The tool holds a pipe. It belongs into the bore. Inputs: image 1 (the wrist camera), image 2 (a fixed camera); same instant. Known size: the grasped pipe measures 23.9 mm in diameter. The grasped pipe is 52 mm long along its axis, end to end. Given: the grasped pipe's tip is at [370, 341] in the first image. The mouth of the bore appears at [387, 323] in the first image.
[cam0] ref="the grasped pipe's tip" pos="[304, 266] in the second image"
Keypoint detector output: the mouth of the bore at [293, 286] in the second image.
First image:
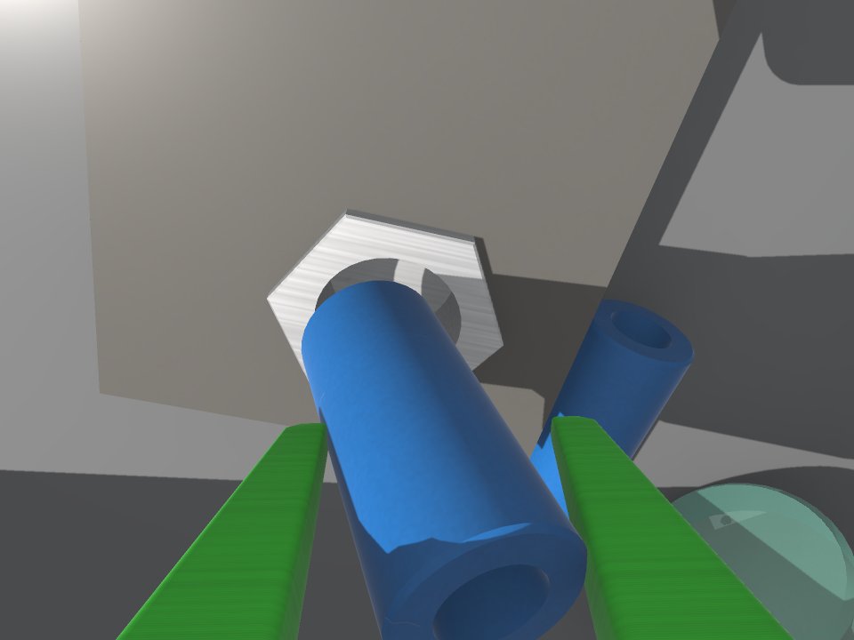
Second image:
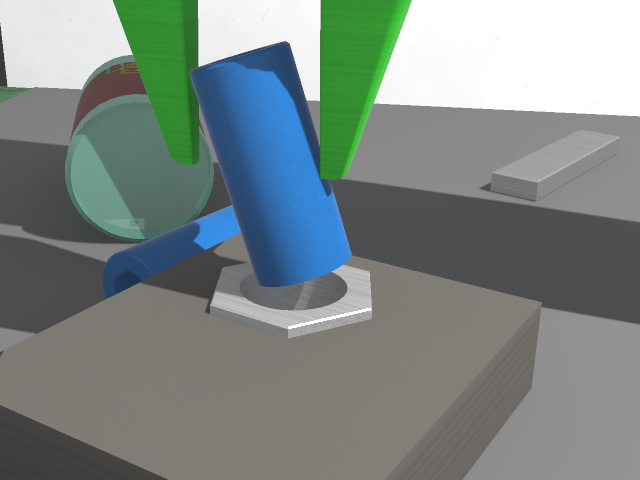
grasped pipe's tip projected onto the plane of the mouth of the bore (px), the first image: [372, 323]
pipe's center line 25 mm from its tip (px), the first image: [414, 437]
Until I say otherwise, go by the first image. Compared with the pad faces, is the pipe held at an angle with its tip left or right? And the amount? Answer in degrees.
18° left
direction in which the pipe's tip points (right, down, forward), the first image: [-0.32, -0.51, 0.80]
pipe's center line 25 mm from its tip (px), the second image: [273, 169]
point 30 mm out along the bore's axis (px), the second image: [294, 169]
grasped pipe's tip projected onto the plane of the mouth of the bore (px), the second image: [303, 288]
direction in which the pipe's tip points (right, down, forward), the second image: [0.28, 0.93, 0.25]
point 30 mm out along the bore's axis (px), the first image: [377, 439]
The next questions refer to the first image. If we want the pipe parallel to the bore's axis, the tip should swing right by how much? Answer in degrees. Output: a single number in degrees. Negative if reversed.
18
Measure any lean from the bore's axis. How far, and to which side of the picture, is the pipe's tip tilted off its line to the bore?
18° to the left
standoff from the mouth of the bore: 5.6 mm
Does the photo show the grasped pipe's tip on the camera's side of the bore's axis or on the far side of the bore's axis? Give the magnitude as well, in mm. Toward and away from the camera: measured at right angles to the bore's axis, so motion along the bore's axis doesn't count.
0.4 mm to the far side
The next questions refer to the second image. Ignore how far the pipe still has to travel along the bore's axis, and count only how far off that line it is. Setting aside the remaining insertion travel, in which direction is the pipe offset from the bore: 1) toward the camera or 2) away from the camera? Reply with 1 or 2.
1
